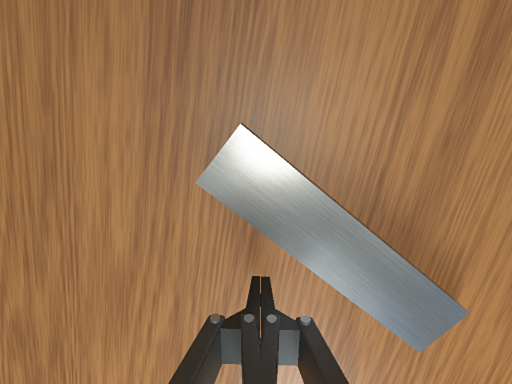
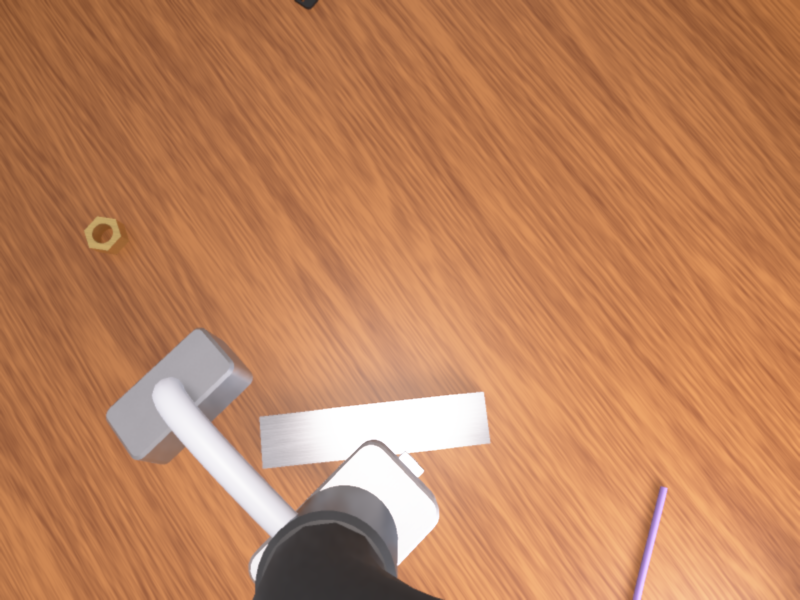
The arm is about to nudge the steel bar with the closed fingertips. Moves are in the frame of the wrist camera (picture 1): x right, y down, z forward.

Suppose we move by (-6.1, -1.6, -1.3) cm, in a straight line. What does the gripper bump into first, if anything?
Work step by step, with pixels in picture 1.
Path of the gripper's tip: (260, 290) to (147, 269)
Height above the table: 0.7 cm to 1.7 cm
Nothing is in the way.
Answer: Nothing
